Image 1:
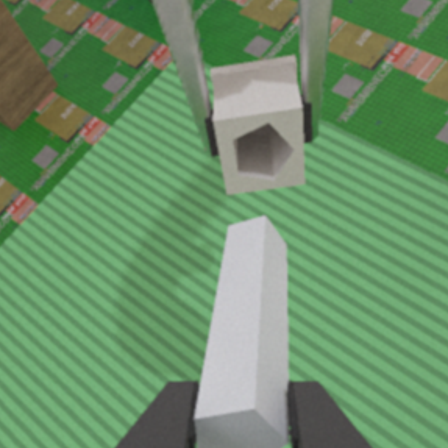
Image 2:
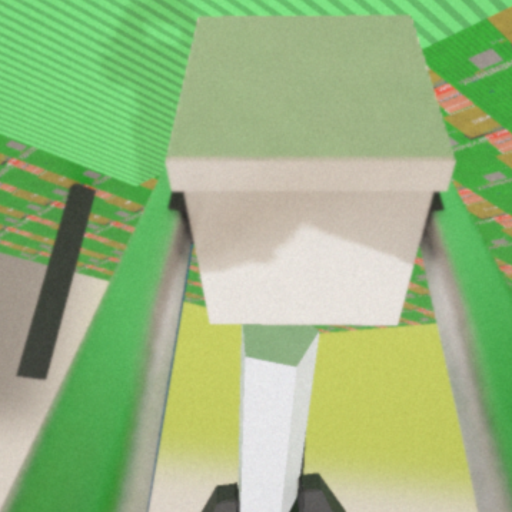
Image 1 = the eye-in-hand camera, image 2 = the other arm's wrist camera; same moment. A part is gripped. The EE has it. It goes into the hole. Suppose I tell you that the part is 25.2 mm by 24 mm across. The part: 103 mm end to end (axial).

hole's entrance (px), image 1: (261, 154)
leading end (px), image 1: (254, 243)
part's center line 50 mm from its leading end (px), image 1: (248, 315)
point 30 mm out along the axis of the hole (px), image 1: (265, 191)
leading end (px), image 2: (277, 333)
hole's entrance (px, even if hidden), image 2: (301, 250)
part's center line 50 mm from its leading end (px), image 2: (270, 425)
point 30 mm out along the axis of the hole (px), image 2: (300, 315)
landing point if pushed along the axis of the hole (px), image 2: (274, 225)
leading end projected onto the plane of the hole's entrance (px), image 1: (250, 170)
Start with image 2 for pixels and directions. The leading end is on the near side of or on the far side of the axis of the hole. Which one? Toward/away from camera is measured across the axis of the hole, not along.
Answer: far side
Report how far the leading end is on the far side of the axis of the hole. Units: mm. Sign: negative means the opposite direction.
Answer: 7.7
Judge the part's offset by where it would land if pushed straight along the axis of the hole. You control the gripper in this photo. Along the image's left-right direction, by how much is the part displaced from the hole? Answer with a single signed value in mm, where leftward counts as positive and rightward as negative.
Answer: +6.6 mm
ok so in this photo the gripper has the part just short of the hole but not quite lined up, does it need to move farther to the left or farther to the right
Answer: farther to the right
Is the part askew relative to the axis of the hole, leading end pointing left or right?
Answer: right
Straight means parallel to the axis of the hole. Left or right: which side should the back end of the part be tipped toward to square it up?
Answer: Right
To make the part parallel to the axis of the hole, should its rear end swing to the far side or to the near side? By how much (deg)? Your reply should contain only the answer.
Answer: far side, 11.4°
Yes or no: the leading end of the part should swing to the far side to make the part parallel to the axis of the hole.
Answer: no
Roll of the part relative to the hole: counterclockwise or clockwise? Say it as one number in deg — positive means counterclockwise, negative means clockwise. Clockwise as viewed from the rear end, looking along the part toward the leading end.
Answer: -7.4
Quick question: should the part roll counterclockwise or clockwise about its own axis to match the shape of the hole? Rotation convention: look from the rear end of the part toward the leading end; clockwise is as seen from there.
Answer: counterclockwise
